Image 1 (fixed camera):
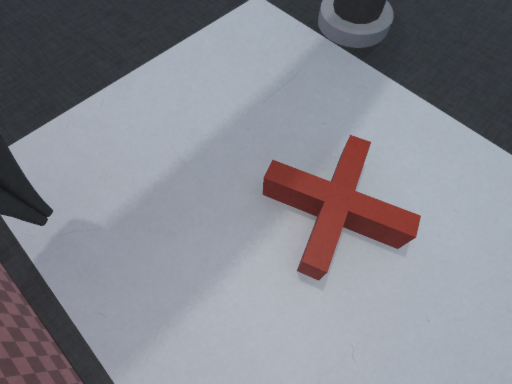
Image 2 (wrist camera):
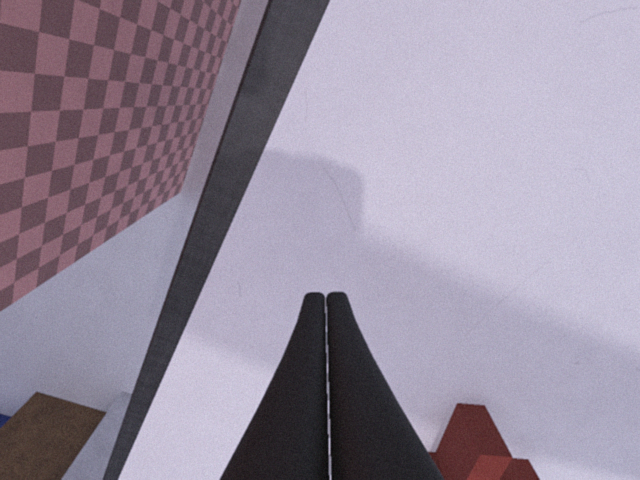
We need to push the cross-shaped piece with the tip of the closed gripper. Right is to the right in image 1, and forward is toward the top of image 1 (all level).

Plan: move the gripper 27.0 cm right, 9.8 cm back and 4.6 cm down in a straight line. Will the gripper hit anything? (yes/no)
no
